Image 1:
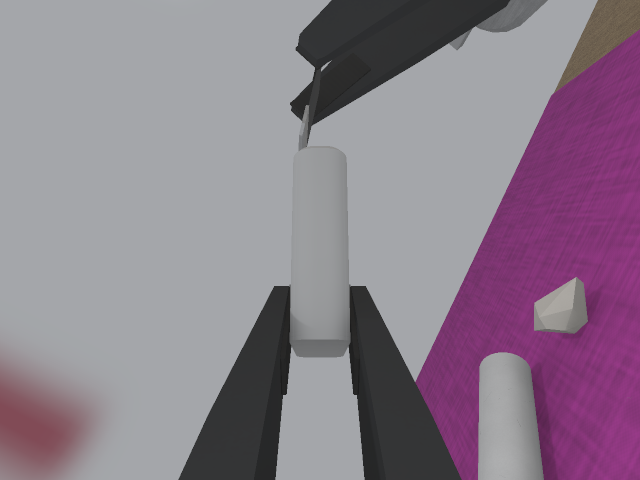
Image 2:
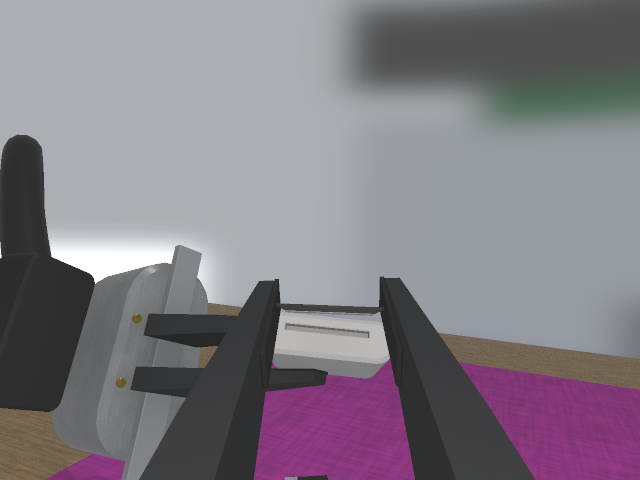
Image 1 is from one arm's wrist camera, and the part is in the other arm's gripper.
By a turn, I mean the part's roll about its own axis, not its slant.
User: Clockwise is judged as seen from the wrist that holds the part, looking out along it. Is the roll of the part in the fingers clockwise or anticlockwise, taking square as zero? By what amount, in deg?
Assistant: 3.5° clockwise
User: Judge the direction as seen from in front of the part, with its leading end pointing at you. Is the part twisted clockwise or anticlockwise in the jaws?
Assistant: anticlockwise
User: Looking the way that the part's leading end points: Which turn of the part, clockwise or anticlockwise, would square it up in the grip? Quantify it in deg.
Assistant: 3.5° anticlockwise
